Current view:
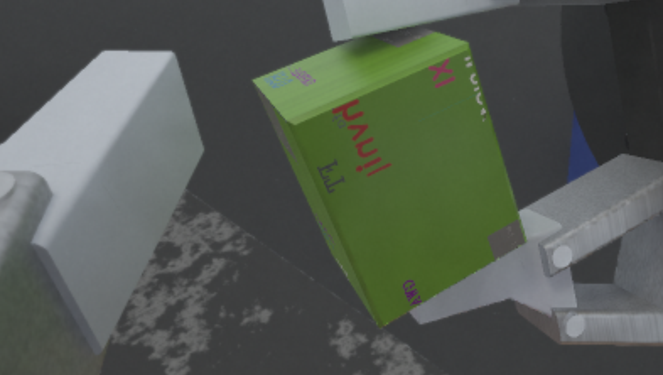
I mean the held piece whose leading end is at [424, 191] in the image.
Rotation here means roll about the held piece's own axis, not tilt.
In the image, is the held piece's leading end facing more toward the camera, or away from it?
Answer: toward
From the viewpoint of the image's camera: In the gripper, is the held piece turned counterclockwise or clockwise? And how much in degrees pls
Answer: counterclockwise, 10°
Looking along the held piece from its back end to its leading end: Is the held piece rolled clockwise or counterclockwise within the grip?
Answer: clockwise
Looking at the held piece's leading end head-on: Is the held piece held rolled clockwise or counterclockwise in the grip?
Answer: counterclockwise
